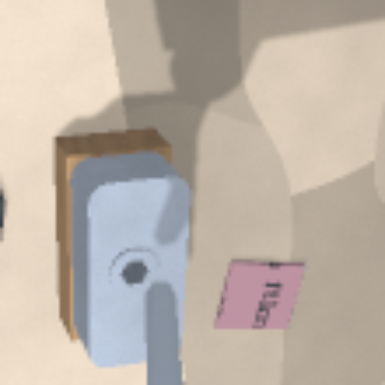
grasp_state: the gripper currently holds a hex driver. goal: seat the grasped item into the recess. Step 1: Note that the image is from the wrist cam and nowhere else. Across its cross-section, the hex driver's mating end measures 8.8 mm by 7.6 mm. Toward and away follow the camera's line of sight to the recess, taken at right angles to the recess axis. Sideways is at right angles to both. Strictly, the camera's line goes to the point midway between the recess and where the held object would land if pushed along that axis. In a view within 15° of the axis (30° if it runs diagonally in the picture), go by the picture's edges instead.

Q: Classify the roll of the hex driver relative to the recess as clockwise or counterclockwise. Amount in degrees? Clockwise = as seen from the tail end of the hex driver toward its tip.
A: Can't tell exactly from this view: probably between 20° clockwise and 14° counterclockwise. I'd look again from closer, or from another side.
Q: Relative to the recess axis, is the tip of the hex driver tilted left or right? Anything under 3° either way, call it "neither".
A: Right
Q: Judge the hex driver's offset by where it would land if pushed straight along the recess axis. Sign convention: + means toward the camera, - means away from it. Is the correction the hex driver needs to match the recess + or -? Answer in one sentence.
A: The correction is -.
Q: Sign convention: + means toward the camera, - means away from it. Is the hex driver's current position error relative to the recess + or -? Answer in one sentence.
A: The error is +.
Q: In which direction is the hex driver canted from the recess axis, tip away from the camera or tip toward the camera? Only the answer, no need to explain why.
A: Away
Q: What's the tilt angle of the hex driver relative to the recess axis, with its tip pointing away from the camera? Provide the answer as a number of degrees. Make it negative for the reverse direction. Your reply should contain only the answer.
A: +9
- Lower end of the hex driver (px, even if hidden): [160, 293]
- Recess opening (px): [134, 272]
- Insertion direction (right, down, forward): [-0.27, -0.56, 0.79]
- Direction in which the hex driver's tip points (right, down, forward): [0.02, -0.57, 0.82]
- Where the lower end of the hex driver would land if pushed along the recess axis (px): [137, 260]
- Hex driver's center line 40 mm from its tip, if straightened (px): [210, 366]
